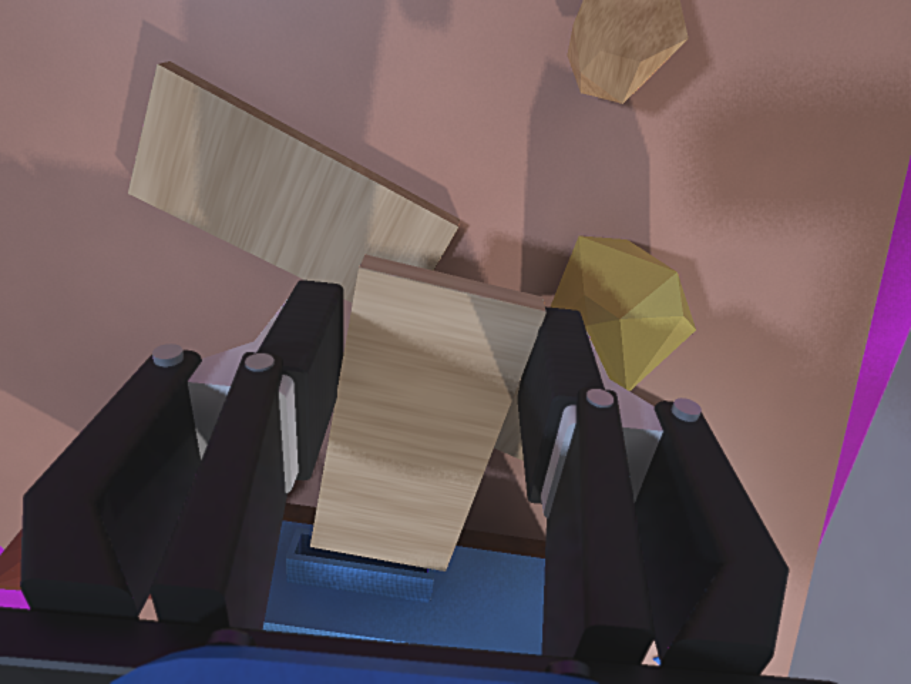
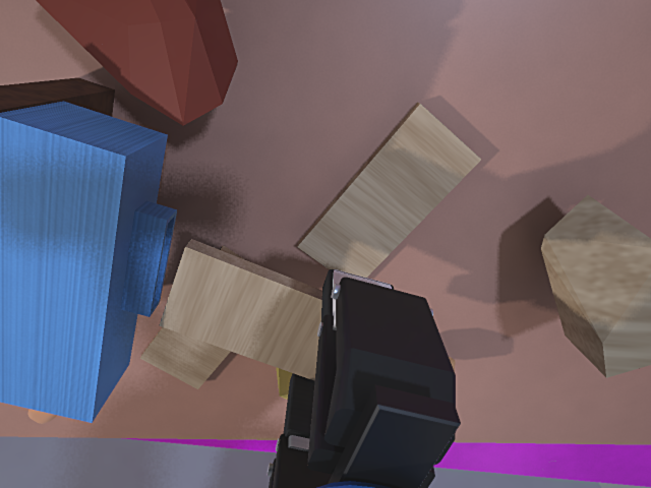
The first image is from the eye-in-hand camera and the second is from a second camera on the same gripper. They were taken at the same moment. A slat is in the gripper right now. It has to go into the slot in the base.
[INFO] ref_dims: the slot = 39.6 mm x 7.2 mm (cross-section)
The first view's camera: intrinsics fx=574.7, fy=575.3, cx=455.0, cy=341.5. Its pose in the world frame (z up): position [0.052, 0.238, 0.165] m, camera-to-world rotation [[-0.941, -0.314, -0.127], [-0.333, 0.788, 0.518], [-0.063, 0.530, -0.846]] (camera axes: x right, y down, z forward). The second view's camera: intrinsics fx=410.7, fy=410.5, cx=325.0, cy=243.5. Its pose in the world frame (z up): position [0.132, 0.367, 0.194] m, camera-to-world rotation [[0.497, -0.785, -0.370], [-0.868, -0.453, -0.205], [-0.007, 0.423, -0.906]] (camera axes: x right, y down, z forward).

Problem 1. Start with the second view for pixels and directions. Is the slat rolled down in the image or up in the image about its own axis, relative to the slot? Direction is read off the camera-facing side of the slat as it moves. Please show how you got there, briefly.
Across its tip, its midline runs from (161, 320) to (188, 242)
Matched to the slot, that would run from (161, 321) to (188, 241)
So it's rolled about 2° down in the image
So: Down
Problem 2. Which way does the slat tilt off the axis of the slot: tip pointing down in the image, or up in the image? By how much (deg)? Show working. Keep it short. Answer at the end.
Tip at (174, 283)
50 mm back along its center line: (294, 328)
If it were straight, that would be at (298, 318)
The difference has a component of 11.2 px down in the image
At about 2.53 px/mm, that's 11.2 / 2.53 = 4.4 mm
Its back end leans asin(4.4 / 50) = 5° that way, so its tip points up in the image
So: Up, 5°
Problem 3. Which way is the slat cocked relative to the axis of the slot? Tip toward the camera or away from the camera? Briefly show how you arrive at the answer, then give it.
If it were straight, the slat would be seen about 80° from end-on
It's seen about 83° from end-on
Its back end leans 83 - 80 = 3° away from the camera, so its tip points toward the camera
So: Toward
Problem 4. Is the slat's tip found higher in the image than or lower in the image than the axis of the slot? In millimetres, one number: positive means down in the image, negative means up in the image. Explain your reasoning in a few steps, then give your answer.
Tip at (174, 283), slot at (163, 264)
Gap along the axis ≈ 6.2 mm
Pushed straight in, it lands at (158, 279)
Its miss has a component of 15.0 px down in the image
Scale that way ≈ 2.65 px/mm
Offset = 15.0 / 2.65 = 5.7 mm
So: 5.7
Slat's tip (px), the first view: (380, 549)
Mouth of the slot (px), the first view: (363, 553)
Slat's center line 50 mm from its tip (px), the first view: (415, 421)
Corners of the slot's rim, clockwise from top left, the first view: (301, 533), (430, 552), (428, 573), (294, 553)
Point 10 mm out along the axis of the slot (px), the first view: (365, 530)
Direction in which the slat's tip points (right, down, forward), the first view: [-0.24, 0.81, 0.53]
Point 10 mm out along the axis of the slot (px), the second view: (188, 272)
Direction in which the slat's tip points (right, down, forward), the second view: [-0.91, -0.38, -0.17]
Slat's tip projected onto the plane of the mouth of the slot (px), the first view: (378, 563)
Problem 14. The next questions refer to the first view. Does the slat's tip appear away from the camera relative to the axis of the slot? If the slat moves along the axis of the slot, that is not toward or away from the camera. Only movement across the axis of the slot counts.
No
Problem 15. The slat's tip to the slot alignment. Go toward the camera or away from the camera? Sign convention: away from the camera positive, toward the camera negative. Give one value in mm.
3.3
